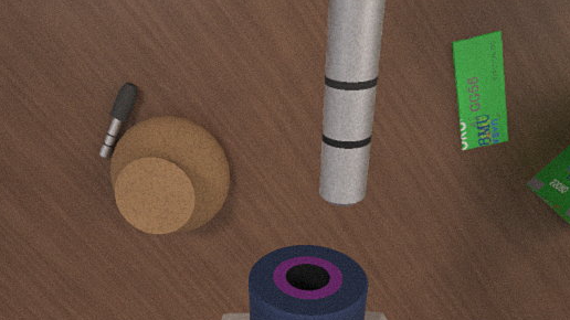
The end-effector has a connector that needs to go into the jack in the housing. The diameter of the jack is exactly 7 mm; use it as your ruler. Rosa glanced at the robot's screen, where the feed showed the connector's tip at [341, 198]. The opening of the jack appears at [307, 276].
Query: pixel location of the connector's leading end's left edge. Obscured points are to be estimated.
[325, 197]
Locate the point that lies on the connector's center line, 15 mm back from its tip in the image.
[349, 94]
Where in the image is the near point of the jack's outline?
[306, 290]
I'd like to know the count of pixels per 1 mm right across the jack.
6.4
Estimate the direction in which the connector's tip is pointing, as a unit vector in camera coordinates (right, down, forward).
[0.04, 0.85, 0.53]
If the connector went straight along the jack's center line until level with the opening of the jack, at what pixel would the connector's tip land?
[335, 282]
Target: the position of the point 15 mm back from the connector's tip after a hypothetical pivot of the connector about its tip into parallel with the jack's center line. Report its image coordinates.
[349, 94]
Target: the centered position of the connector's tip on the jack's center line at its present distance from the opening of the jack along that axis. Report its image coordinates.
[310, 194]
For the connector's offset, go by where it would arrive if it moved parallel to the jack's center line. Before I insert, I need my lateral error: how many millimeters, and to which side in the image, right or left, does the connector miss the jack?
4 mm, right
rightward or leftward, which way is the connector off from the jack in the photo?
rightward
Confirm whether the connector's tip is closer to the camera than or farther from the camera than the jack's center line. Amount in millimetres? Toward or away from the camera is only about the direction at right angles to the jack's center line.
1 mm closer
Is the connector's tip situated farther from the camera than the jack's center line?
No
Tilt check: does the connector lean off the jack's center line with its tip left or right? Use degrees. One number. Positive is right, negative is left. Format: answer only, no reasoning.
0
